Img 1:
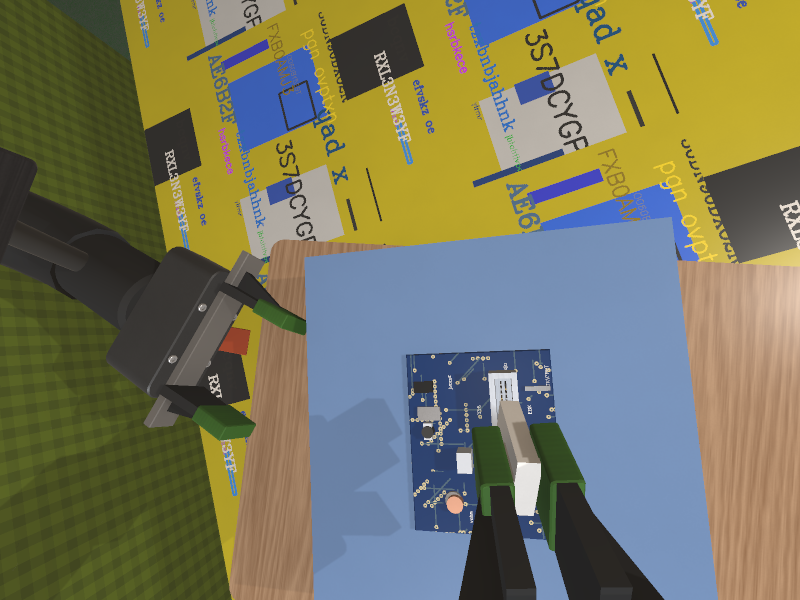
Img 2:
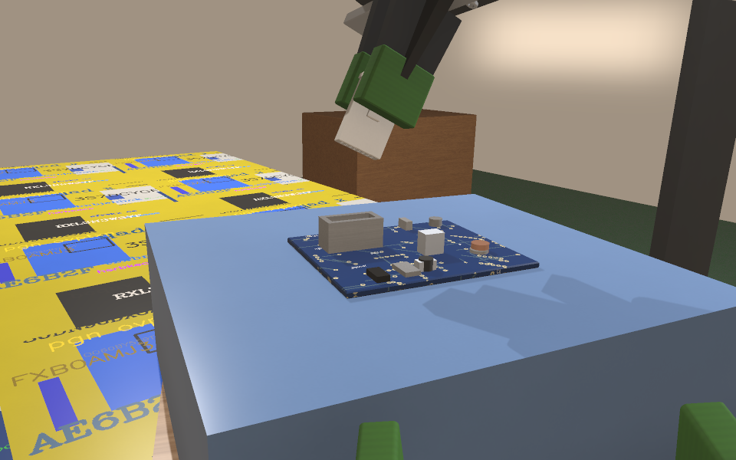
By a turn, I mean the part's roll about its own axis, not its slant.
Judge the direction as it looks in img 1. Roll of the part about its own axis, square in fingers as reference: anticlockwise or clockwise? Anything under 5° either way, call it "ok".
Clockwise
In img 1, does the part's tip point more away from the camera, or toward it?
Away
